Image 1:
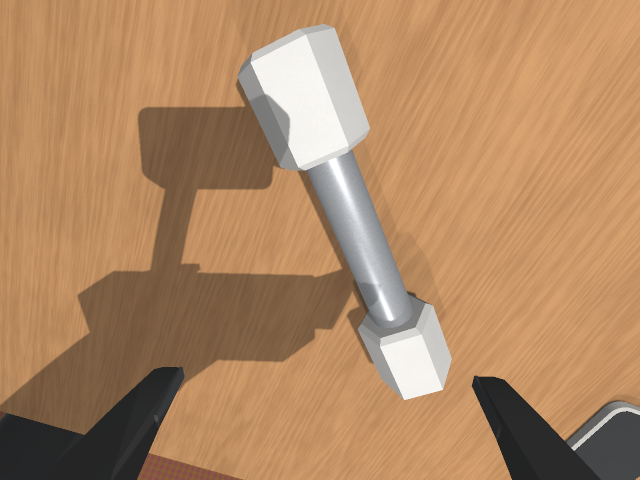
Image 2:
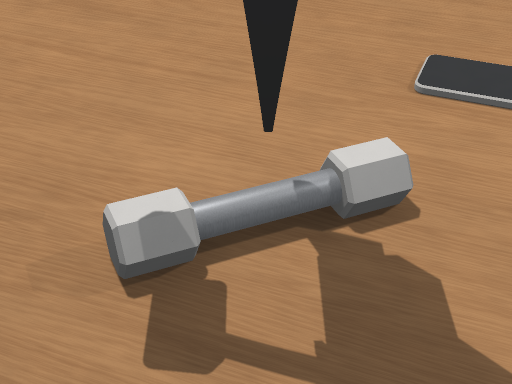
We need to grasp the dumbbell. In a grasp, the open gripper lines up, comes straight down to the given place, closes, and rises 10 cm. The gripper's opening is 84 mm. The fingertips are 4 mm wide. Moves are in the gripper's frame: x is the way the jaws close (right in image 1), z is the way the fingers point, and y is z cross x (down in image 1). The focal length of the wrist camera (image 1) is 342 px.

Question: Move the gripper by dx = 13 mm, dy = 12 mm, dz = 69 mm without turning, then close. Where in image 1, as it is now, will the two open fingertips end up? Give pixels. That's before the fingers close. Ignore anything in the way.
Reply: (268, 283) and (440, 287)

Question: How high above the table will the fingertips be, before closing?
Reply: 42 mm

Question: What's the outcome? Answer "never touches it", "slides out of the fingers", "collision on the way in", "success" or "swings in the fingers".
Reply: never touches it

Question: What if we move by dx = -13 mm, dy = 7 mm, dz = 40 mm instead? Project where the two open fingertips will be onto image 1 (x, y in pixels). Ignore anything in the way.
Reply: (193, 307) and (399, 313)

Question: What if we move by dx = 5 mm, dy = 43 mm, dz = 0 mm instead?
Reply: (216, 464) and (462, 474)

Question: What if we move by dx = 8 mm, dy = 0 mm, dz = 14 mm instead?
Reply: (223, 339) and (480, 346)

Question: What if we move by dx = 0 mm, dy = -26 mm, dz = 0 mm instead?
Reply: (168, 299) and (491, 306)

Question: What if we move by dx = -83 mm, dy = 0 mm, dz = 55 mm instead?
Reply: (49, 271) and (236, 276)

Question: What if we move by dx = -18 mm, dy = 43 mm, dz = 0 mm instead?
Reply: (152, 463) and (396, 472)

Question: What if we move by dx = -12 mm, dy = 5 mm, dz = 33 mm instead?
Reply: (189, 315) and (406, 321)

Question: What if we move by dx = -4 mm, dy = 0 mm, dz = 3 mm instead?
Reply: (175, 362) and (455, 370)
